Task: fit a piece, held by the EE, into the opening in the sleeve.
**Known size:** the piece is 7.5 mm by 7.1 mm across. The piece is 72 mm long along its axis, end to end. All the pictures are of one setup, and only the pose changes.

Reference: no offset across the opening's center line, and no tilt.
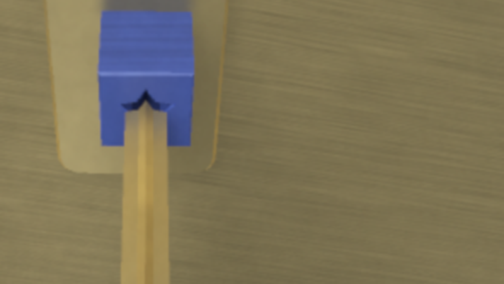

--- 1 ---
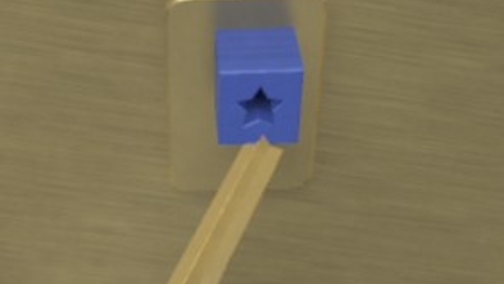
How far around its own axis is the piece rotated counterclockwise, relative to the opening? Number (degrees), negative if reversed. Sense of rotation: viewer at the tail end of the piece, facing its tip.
+3

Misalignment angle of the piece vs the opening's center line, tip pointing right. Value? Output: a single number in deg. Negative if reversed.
+21

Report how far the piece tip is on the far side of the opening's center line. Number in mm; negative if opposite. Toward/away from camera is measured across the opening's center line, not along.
-5
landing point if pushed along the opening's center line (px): [253, 87]

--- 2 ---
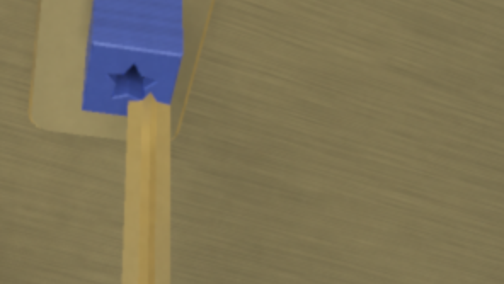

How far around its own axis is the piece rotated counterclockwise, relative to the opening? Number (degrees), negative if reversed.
+4

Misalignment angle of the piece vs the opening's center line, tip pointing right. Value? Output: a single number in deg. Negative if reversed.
0

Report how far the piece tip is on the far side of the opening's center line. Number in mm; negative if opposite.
-5
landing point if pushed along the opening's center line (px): [149, 65]

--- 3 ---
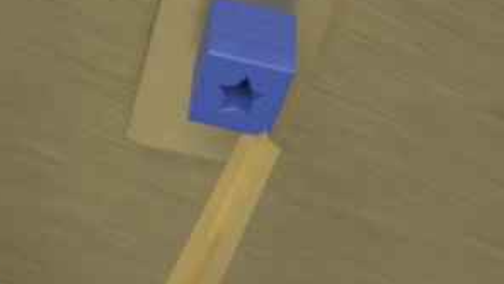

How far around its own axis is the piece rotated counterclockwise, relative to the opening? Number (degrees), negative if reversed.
+1

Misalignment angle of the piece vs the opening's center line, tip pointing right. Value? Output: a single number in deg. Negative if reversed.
+15

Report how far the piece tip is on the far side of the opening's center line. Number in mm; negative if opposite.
-1
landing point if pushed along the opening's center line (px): [262, 94]

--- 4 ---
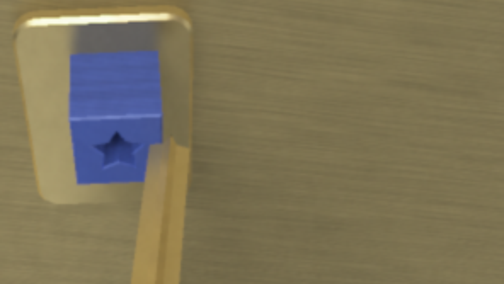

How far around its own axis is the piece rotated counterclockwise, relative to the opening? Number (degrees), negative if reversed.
-6

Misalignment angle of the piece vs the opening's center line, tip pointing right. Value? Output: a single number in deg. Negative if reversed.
+6

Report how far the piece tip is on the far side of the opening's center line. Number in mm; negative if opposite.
0
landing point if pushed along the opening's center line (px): [168, 148]

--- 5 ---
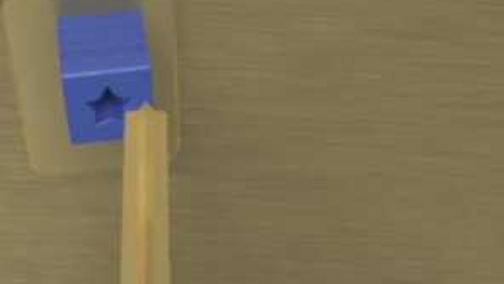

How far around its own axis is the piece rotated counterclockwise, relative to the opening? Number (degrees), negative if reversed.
-3

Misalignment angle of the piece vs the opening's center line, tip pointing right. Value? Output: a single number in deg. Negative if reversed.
+6

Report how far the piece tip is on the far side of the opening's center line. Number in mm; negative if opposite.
-6
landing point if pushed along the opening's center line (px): [140, 80]
